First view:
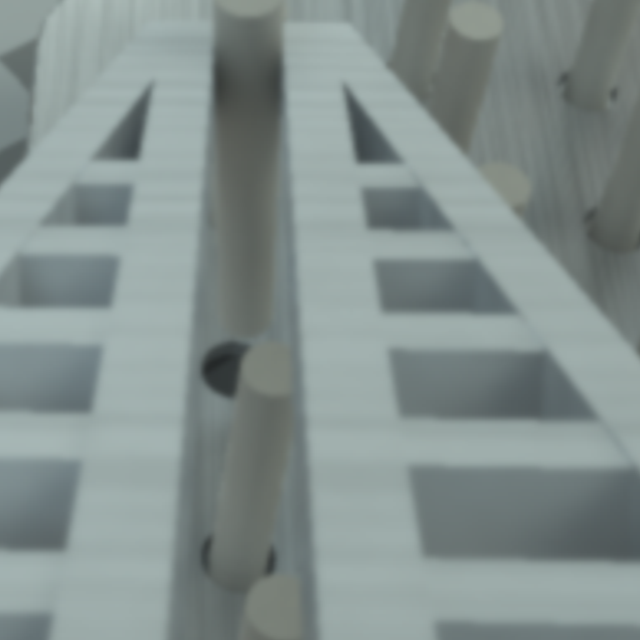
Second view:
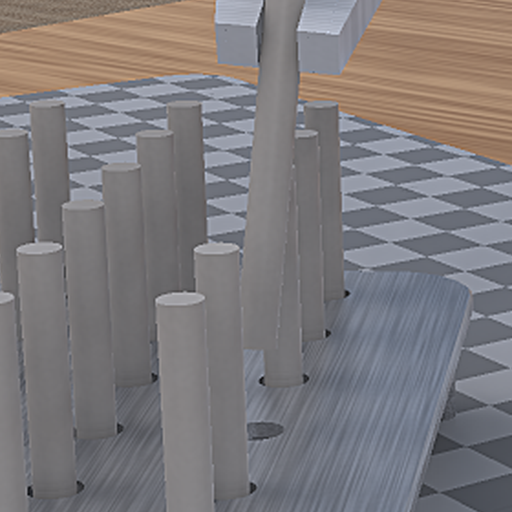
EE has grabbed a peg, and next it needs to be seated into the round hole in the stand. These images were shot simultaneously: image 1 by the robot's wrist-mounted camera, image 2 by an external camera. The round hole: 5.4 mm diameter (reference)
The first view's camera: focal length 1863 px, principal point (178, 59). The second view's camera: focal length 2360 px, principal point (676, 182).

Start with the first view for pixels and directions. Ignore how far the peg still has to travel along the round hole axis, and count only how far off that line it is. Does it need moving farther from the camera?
Yes.
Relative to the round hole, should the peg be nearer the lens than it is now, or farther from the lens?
Farther
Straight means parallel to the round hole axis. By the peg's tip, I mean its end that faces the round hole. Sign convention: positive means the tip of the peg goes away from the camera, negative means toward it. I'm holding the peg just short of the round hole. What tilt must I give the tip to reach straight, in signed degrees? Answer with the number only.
-11
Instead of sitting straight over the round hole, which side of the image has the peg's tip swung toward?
Right
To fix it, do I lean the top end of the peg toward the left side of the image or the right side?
Right side
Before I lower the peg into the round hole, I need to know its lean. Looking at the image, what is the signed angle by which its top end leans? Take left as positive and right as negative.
4°
